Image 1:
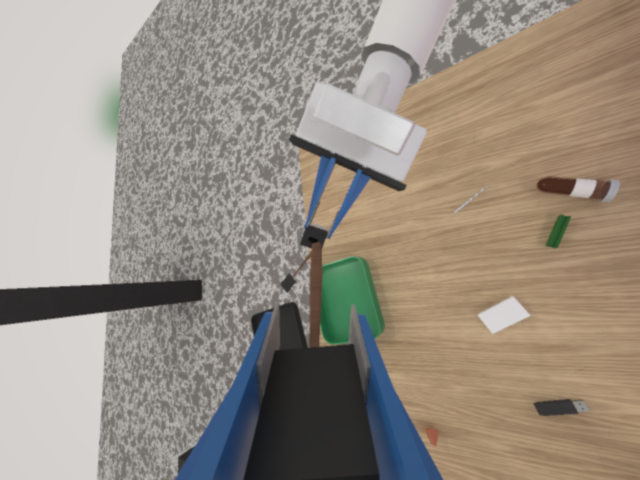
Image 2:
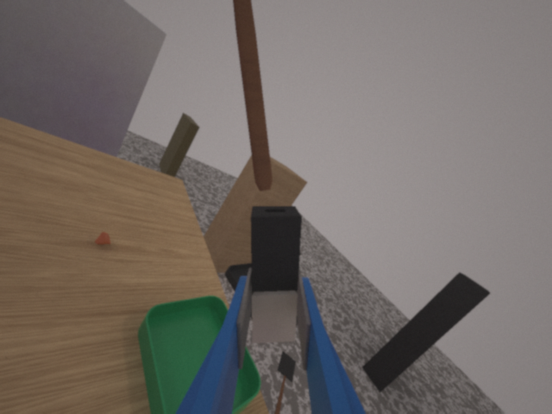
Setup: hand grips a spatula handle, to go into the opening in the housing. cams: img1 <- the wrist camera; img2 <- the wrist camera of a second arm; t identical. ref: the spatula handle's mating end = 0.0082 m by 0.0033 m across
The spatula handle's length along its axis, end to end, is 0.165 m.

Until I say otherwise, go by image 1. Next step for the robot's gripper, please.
Swing the spatula handle's back end 4 degrees to the left and 9 degrees toward the top of the picture, pivoting on its leading end. Turn it 24 degrees clockwise, as seen from its back end. Move the spatula handle 4.3 mm to the left and 1.6 mm toward the top of the picture. Then slide it straight in.
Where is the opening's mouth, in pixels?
(313, 240)
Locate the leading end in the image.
(316, 243)
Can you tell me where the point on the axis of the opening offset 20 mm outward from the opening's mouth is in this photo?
(310, 243)
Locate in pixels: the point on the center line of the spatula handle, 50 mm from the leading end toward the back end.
(316, 267)
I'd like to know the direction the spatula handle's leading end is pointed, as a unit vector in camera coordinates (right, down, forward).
[-0.01, -0.30, 0.95]
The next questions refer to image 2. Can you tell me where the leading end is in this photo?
(265, 190)
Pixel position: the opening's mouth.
(275, 210)
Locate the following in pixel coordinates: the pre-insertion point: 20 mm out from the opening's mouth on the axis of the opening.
(276, 165)
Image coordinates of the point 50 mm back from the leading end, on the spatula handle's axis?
(250, 66)
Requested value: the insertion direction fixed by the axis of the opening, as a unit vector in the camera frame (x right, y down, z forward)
[-0.02, 0.97, 0.26]
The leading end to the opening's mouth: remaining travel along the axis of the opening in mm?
9.1 mm
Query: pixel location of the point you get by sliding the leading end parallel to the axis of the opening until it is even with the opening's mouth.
(265, 210)
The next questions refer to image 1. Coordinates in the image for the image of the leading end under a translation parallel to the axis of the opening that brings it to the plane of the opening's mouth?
(317, 242)
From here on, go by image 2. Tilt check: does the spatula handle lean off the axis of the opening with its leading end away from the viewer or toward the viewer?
toward
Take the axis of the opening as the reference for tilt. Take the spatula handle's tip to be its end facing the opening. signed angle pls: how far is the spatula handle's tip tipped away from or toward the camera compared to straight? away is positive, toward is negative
-7°
